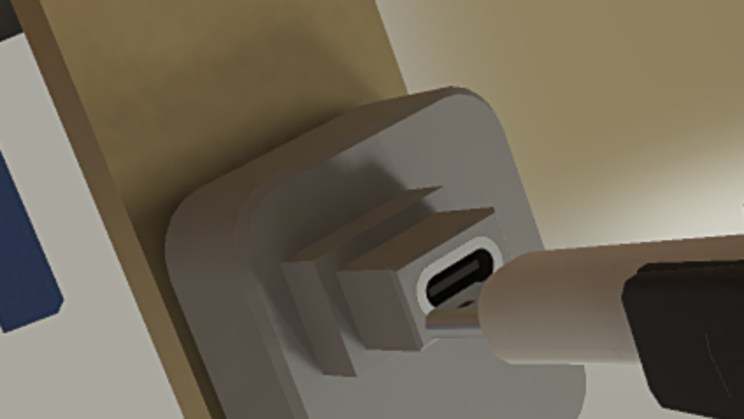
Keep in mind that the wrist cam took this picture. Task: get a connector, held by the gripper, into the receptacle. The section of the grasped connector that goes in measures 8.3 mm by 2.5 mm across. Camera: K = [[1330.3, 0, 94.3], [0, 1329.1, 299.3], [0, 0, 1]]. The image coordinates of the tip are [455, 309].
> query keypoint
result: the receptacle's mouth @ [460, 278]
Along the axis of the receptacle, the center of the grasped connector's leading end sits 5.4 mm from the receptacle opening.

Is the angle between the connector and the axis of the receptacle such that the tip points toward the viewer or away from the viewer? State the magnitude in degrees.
Toward, 3 degrees
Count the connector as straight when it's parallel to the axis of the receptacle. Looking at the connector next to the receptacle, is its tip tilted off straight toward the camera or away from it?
Its tip is tilted off toward the camera.
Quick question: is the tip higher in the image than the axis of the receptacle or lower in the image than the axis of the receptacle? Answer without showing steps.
Lower
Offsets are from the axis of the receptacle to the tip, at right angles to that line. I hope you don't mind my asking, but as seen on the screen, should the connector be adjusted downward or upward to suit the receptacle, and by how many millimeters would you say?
Upward, 2.9 mm
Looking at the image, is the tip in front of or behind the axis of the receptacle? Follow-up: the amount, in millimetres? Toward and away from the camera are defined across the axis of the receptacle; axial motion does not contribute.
In front, 5.8 mm
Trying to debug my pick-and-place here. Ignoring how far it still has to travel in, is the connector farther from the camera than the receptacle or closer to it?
Closer
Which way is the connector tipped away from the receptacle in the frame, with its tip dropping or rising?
dropping
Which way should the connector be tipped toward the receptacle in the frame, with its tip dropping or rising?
rising
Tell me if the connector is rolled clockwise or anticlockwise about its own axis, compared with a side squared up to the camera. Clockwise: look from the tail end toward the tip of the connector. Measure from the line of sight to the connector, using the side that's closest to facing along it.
Anticlockwise
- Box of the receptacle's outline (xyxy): [425, 248, 493, 308]
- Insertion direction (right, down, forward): [-0.47, 0.00, 0.88]
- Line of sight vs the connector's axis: 46 degrees
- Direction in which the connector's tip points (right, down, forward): [-0.52, 0.03, 0.85]
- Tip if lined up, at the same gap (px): [503, 276]
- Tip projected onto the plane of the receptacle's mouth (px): [412, 309]
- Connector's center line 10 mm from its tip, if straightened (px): [543, 310]
